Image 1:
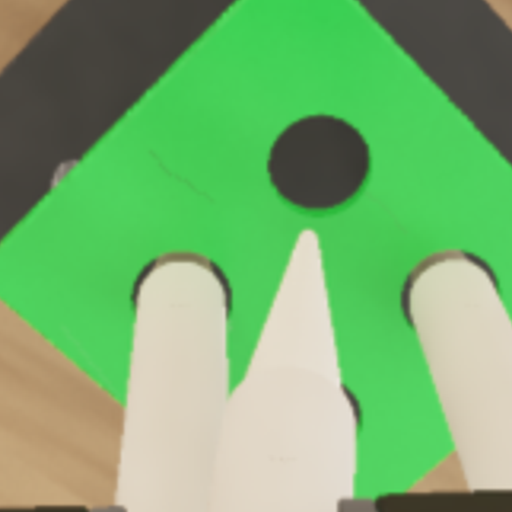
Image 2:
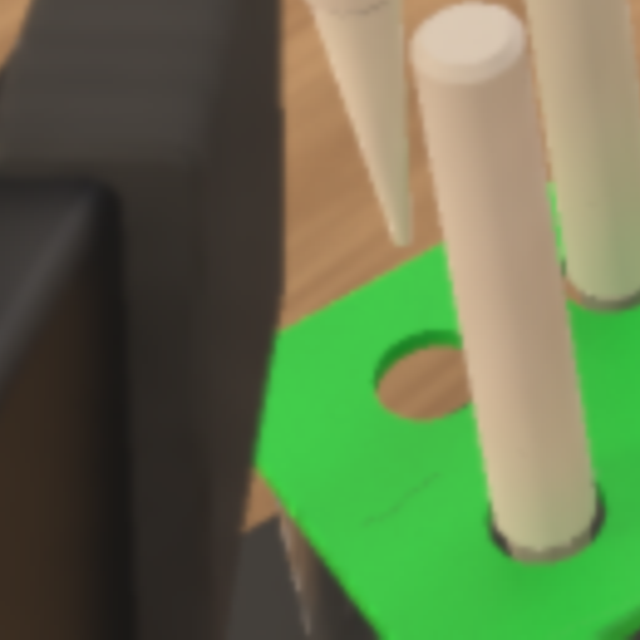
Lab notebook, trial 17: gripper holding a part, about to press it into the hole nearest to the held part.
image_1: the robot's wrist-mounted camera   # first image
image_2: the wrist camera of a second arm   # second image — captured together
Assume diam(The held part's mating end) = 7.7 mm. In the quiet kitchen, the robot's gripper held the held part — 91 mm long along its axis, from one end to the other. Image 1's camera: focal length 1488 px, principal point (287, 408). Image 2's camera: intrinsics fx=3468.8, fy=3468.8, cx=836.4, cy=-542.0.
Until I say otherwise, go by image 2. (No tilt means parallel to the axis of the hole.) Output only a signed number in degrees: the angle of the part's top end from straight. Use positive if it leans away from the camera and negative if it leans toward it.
-6

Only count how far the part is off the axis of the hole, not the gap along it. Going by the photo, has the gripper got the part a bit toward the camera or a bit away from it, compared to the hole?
A bit toward the camera, 2.5 mm.
